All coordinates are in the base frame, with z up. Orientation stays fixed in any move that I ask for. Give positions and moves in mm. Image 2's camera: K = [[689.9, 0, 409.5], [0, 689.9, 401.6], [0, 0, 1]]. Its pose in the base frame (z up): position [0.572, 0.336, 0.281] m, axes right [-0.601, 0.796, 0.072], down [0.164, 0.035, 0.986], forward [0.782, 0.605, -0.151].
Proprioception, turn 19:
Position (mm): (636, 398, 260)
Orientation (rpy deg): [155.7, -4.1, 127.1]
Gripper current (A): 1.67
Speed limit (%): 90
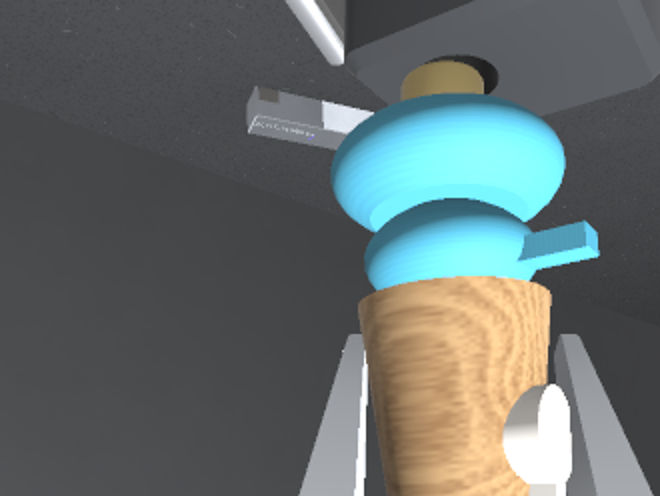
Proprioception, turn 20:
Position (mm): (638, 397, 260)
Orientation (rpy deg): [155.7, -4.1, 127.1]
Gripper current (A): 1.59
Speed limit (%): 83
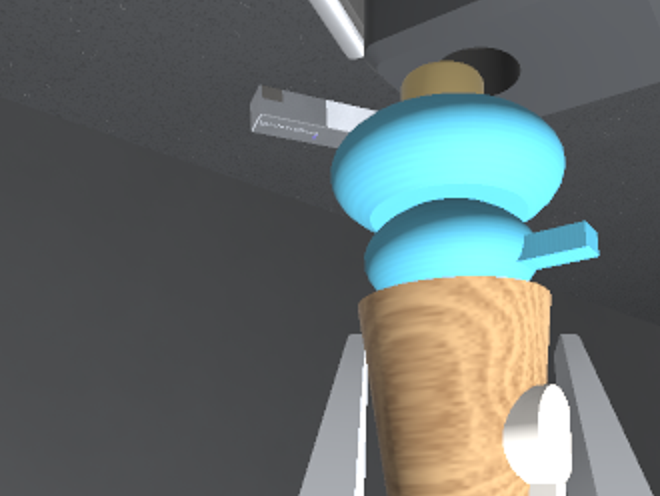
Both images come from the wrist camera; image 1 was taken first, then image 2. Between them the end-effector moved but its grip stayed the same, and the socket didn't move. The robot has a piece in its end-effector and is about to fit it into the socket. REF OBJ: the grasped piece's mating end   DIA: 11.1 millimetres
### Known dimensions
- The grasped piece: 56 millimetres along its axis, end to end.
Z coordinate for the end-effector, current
260 mm
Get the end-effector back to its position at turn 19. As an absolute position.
(636, 398, 260)
